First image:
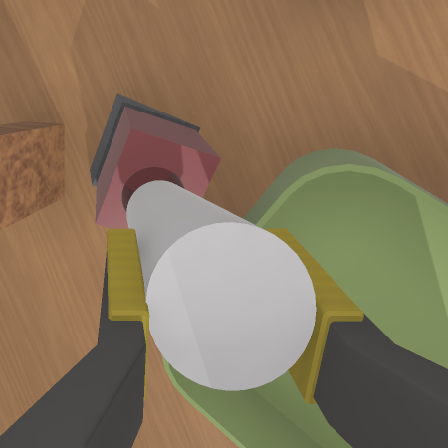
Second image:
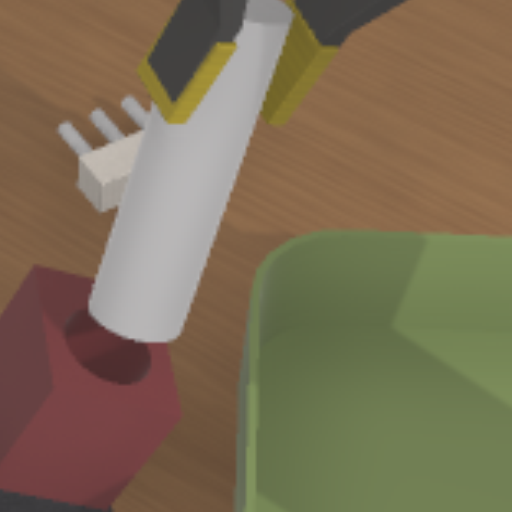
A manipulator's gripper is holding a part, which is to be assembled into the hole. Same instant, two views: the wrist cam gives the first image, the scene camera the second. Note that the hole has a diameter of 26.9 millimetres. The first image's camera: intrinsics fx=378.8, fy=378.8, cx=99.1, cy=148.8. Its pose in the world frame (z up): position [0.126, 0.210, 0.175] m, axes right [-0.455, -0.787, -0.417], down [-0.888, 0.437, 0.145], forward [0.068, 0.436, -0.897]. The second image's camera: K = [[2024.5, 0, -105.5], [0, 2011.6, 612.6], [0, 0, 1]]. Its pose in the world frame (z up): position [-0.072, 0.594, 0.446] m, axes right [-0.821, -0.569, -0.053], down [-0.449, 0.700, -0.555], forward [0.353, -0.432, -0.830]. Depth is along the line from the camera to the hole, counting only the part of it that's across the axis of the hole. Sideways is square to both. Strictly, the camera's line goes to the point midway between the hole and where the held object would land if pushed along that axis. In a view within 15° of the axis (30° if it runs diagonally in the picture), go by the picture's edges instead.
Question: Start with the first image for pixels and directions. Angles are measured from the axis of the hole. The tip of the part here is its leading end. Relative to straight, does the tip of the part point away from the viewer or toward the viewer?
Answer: away
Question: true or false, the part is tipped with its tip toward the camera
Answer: false
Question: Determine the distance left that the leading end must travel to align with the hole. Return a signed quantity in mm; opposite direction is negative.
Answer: 0.5
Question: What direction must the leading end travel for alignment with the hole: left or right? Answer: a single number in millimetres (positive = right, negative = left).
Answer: -0.5
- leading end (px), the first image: (160, 213)
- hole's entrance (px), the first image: (153, 196)
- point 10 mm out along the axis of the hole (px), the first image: (156, 207)
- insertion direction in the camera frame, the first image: [0.01, -0.31, 0.95]
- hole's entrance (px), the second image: (107, 346)
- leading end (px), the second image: (134, 316)
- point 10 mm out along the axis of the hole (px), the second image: (124, 322)
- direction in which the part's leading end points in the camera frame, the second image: [-0.22, 0.77, 0.59]
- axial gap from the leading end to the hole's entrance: 13.4 mm
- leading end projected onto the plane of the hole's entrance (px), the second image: (111, 348)
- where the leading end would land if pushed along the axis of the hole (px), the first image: (155, 198)
